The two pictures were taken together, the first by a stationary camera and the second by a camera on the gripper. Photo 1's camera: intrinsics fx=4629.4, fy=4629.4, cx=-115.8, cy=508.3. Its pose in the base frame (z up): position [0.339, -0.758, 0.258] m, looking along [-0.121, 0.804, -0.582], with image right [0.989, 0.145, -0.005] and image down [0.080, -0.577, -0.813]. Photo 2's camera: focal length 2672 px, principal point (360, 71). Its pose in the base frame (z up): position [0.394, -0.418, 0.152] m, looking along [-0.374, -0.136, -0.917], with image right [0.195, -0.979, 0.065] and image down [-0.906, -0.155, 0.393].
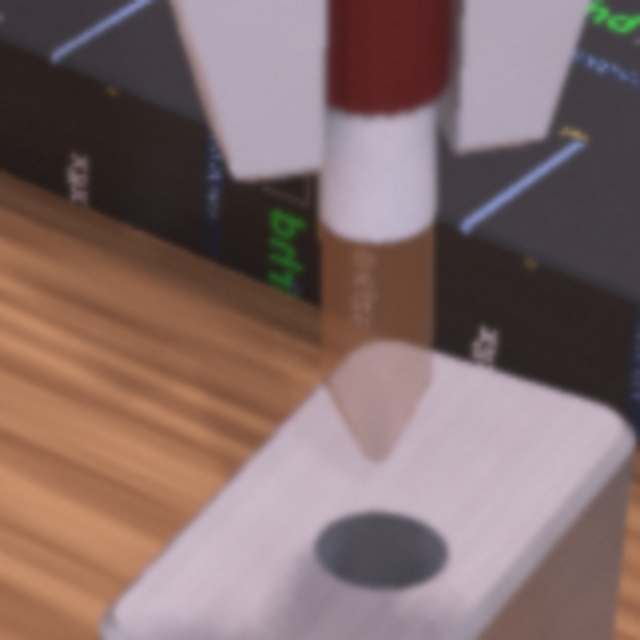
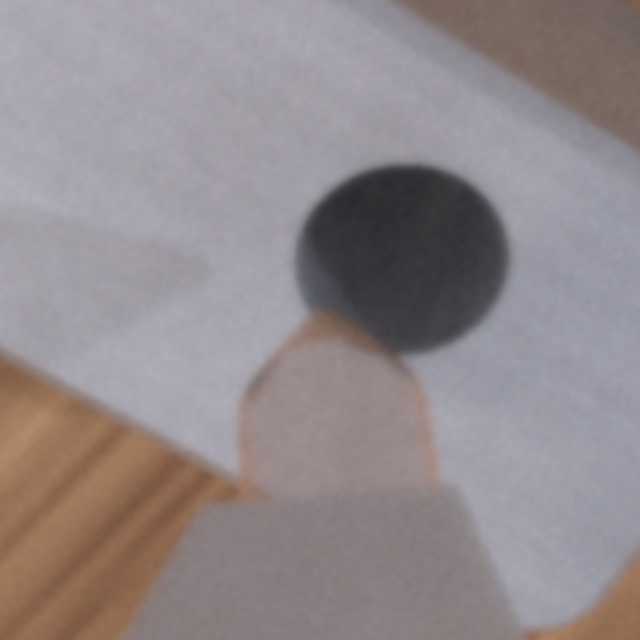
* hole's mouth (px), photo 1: (381, 550)
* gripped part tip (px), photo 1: (376, 454)
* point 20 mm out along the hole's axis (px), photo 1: (395, 352)
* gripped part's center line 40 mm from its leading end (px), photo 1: (377, 41)
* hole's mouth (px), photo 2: (402, 261)
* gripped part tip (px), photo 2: (323, 329)
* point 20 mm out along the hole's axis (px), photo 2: (437, 463)
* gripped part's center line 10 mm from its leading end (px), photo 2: (335, 443)
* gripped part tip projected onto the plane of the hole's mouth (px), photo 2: (316, 267)
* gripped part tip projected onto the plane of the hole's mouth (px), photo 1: (372, 519)
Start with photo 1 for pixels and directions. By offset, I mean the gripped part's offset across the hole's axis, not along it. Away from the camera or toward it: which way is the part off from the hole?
away
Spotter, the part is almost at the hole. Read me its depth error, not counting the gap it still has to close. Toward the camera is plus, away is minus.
-4.4 mm
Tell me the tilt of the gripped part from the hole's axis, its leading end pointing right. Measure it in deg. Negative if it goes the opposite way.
3
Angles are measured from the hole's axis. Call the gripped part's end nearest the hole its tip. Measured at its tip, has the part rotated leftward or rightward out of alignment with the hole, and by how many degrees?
Rightward, 3°
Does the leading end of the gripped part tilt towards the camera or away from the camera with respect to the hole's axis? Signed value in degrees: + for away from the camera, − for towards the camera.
1
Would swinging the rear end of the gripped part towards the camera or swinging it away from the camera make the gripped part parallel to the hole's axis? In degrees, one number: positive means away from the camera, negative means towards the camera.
1
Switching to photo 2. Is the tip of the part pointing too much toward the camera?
Yes
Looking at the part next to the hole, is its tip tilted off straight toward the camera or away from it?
Its tip is tilted off toward the camera.
